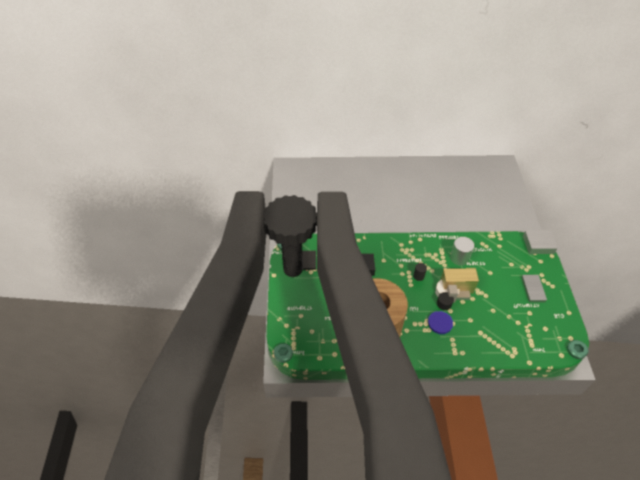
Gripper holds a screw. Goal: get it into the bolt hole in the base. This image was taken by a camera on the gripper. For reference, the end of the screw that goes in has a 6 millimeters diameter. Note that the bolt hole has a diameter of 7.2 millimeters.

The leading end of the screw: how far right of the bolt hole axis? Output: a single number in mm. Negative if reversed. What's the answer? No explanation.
-25.4

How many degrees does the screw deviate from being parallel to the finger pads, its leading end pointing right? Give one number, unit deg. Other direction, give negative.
0

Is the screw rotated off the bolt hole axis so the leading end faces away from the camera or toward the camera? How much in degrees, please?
0°

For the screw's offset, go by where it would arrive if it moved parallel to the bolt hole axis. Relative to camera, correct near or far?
Near
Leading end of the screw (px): (293, 269)
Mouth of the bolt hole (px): (378, 301)
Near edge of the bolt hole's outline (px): (378, 312)
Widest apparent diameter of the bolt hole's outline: 25 px
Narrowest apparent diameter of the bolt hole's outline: 20 px
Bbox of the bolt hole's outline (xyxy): [366, 291, 390, 312]
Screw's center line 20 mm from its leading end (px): (290, 225)
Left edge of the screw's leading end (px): (283, 269)
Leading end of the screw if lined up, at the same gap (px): (379, 294)
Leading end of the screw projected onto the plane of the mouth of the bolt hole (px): (293, 276)
